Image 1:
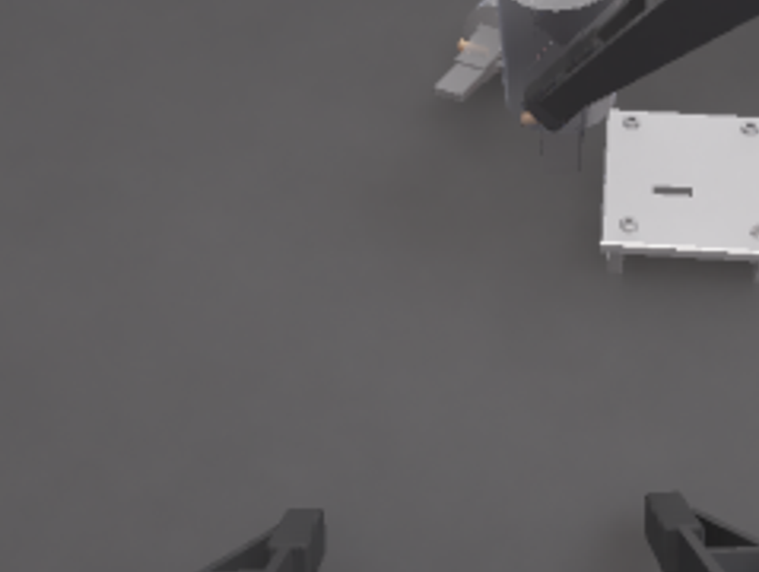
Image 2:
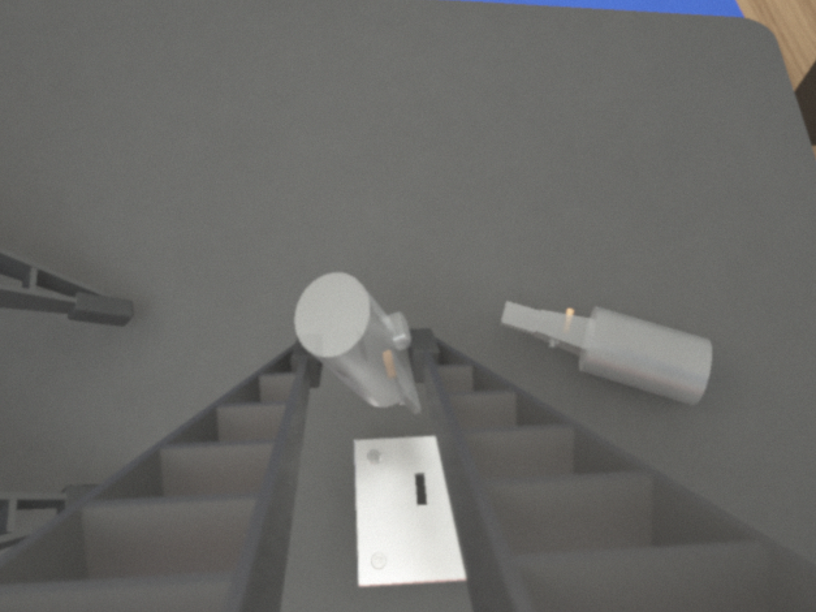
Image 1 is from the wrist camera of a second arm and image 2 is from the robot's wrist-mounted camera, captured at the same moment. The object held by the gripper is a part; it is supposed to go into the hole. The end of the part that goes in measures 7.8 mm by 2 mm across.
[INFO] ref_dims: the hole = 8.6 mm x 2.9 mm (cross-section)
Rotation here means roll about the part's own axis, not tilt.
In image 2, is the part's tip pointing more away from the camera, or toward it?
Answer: away

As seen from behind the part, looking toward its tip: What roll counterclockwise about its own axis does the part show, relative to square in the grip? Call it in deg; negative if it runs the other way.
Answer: +10

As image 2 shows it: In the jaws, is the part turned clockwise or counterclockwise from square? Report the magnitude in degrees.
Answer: counterclockwise, 10 degrees

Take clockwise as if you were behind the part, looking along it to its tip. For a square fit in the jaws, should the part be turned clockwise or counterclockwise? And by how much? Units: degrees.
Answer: clockwise, 10 degrees
